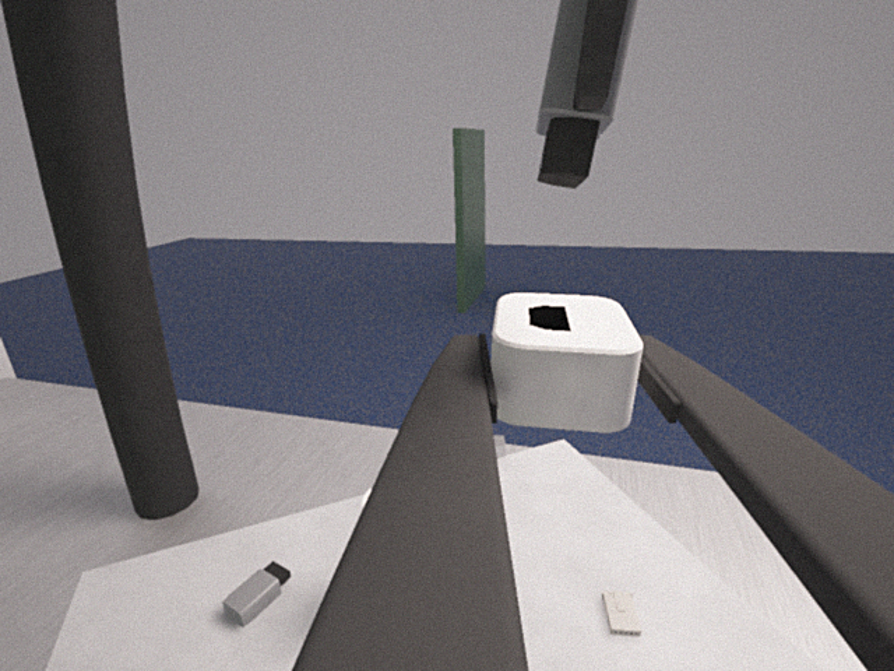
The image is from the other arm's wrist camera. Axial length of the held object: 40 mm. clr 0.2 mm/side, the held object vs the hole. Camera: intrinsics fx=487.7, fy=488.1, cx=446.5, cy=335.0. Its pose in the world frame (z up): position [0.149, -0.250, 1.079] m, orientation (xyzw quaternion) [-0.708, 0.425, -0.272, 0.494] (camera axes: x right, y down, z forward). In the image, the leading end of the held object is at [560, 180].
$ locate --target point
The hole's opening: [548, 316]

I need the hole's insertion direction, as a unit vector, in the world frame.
[-0.01, 0.04, -1.00]
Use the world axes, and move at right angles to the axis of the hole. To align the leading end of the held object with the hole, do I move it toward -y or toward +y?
+y
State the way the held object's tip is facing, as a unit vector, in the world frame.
[-0.25, 0.08, -0.97]
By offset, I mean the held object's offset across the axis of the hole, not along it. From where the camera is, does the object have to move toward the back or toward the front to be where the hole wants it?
back
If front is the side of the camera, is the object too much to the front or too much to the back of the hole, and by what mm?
Too much to the front, 3 mm.
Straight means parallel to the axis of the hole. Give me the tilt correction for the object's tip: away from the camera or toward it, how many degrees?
Away from the camera, 12°
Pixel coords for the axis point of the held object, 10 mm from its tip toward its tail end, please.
[570, 130]
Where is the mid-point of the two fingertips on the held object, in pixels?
[578, 113]
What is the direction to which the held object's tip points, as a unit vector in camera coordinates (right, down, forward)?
[-0.16, 0.97, 0.19]
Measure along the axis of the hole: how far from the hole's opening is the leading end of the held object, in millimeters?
31 mm
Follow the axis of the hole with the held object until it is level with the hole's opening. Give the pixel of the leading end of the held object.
[547, 320]
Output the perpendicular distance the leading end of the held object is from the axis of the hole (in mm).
3 mm
